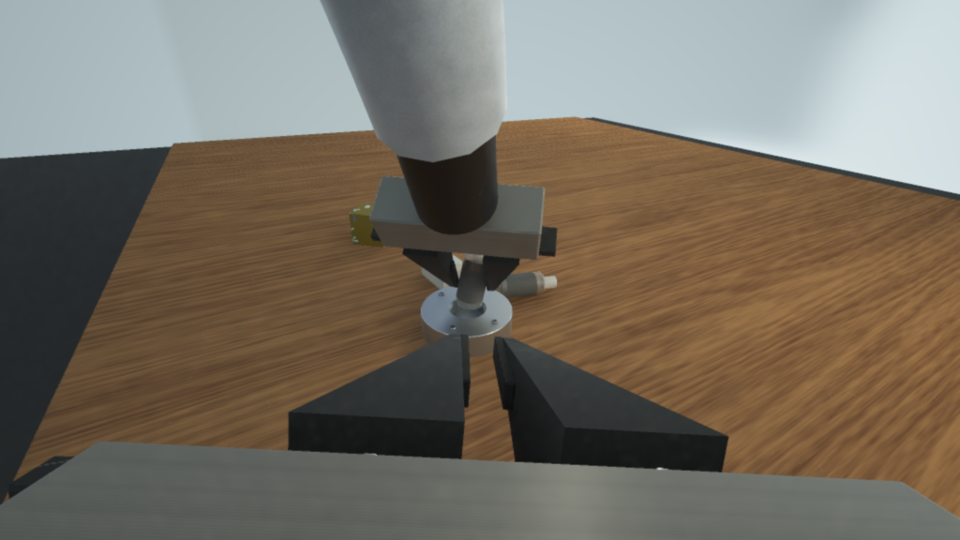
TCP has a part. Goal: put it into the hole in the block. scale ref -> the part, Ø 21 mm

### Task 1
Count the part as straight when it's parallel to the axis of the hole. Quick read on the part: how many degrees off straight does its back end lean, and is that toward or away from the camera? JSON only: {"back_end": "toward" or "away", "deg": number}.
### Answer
{"back_end": "away", "deg": 4}
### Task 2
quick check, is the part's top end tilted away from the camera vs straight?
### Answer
yes
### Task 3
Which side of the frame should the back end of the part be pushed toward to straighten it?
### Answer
Left
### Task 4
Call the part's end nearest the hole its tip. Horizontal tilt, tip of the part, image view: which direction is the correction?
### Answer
Right
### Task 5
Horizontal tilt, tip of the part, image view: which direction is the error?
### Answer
Left
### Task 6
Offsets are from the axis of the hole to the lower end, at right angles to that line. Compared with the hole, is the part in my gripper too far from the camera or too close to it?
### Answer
It's too far from the camera.
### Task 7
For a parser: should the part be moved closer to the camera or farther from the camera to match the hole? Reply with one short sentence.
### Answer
It should be moved closer to the camera.
